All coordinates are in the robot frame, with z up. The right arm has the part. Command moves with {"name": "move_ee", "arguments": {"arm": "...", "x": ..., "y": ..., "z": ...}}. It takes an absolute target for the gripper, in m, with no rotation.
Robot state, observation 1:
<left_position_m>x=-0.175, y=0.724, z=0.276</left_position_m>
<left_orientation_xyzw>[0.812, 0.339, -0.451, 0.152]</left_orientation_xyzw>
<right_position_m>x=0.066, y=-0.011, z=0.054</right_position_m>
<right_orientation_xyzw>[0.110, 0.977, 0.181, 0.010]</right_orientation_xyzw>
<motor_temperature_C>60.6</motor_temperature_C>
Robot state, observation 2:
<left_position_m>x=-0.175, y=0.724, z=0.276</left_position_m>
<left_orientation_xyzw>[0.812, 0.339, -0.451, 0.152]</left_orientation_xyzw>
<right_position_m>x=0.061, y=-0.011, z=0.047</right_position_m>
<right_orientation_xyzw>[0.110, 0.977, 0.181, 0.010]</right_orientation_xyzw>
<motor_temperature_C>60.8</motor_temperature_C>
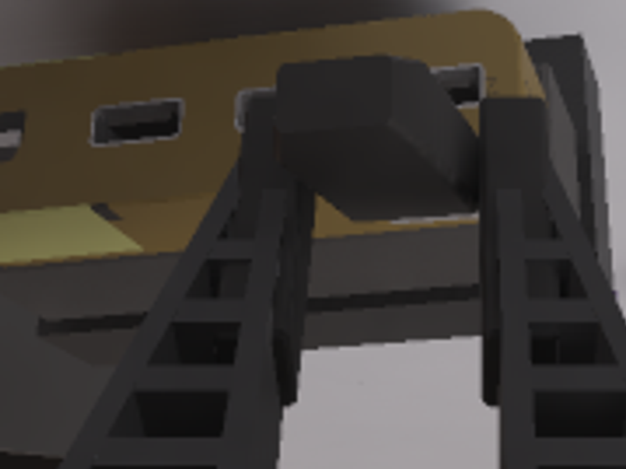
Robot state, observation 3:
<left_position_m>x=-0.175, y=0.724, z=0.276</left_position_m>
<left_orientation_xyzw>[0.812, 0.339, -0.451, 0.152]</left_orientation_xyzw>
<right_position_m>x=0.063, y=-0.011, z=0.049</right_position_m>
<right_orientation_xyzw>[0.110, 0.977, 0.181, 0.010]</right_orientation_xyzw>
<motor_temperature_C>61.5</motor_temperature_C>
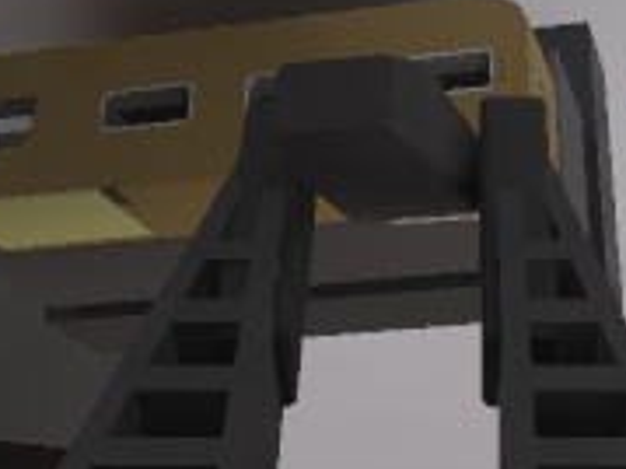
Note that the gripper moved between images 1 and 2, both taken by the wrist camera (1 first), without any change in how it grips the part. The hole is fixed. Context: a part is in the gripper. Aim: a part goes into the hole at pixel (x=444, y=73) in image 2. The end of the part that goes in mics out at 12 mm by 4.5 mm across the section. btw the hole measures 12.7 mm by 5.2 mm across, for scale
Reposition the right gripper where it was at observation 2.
{"name": "move_ee", "arguments": {"arm": "right", "x": 0.061, "y": -0.011, "z": 0.047}}
